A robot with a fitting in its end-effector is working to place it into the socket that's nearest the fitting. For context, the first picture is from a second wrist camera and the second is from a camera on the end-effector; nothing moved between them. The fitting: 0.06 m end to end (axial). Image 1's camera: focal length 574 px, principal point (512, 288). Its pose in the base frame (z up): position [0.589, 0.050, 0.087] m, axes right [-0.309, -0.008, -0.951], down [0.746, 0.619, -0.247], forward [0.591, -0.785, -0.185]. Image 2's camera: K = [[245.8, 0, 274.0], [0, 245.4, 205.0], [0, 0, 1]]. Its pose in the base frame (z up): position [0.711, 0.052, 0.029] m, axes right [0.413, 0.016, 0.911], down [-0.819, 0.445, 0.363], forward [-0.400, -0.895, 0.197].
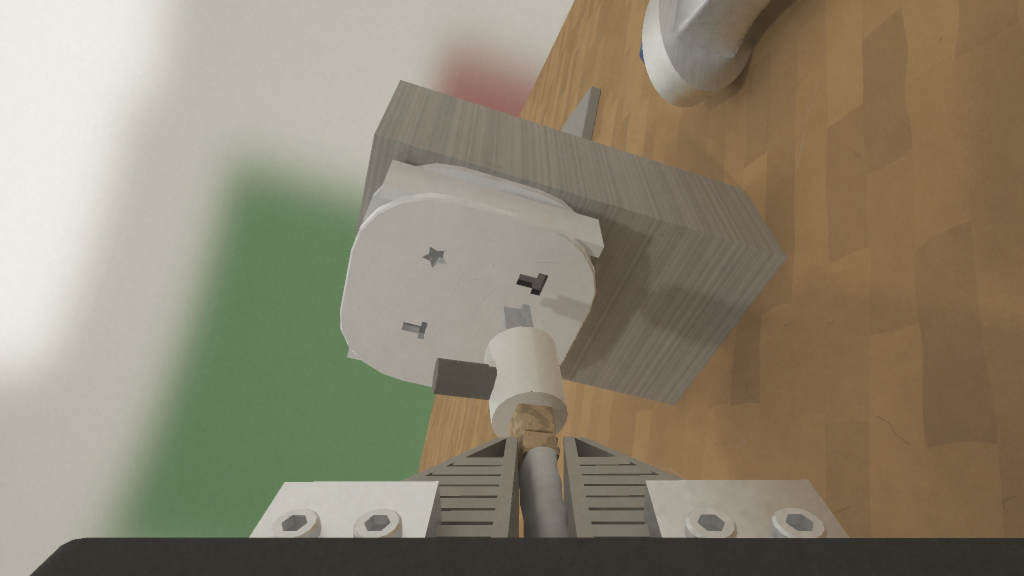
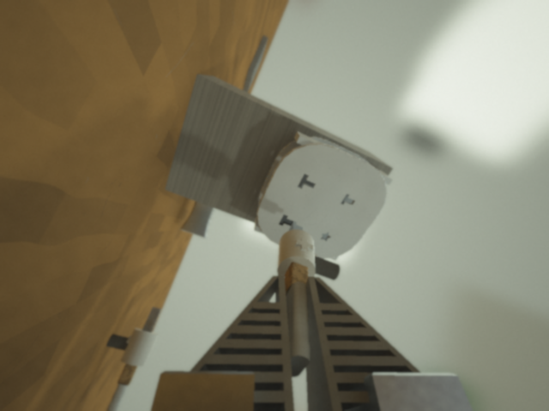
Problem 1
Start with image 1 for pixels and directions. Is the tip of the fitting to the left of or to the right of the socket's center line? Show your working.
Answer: Tip at (514, 312), socket at (531, 282)
Gap along the axis ≈ 7.7 mm
Pushed straight in, it lands at (514, 289)
Its miss has a component of 16.8 px left
Scale that way ≈ 4.59 px/mm
Offset = 16.8 / 4.59 = 3.7 mm
Answer: left
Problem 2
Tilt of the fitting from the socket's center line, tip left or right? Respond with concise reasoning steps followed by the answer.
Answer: Tip at (514, 312)
30 mm back along its center line: (530, 425)
If it were straight, that would be at (513, 429)
The difference has a component of 17.4 px right
At about 5.99 px/mm, that's 17.4 / 5.99 = 2.9 mm
Its tail end leans asin(2.9 / 30) = 6° that way, so its tip points left
Answer: left
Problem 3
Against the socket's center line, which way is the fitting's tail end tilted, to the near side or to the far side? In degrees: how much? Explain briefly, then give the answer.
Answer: Tip at (514, 312)
30 mm back along its center line: (530, 425)
If it were straight, that would be at (513, 429)
The difference has a component of 2.6 px to the near side
At about 3.8 px/mm, that's 2.6 / 3.8 = 0.7 mm
Its tail end leans asin(0.7 / 30) = 1° that way, so its tip points to the far side
Answer: near side, 1°
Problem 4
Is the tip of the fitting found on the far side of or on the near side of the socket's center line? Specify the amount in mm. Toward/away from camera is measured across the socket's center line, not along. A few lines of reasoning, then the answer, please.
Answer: Image 1: tip at (514, 312), socket at (531, 282)
Image 2: tip at (296, 227), socket at (286, 221)
Let g be the gap along the axis, d the offset away from image 1's camera, and s the offset to the right in image 1
s ≈ -3.7 mm
In image 1 it looks 6.1 mm out along the axis: 0.61 g + 0.79 d + 0.02 s = 6.1
In image 2 it looks 3.0 mm out along the axis: 0.51 g - 0.84 d - 0.19 s = 3.0
Solving: g = 7.6 mm, d = 1.9 mm
Answer: far side, 1.9 mm
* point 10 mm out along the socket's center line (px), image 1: (532, 312)
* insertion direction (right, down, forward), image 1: [0.01, -0.62, 0.79]
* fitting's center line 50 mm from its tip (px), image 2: (295, 328)
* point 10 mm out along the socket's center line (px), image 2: (288, 233)
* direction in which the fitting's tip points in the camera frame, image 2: [0.08, -0.46, 0.89]
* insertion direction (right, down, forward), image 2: [-0.02, -0.45, 0.90]
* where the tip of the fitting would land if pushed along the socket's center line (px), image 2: (294, 218)
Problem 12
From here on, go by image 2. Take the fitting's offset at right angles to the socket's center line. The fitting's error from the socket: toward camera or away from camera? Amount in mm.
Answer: Toward camera, 0.9 mm.
